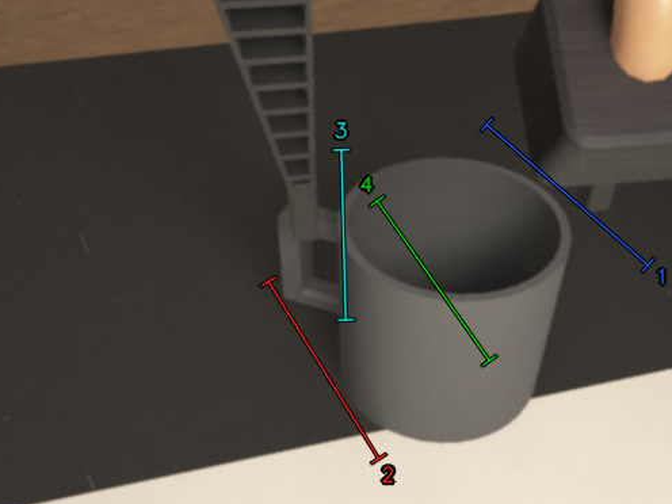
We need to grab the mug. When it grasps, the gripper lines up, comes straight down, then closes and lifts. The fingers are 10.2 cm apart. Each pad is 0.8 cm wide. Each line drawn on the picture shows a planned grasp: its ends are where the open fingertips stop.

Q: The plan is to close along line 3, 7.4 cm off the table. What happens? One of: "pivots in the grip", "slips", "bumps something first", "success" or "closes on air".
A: slips
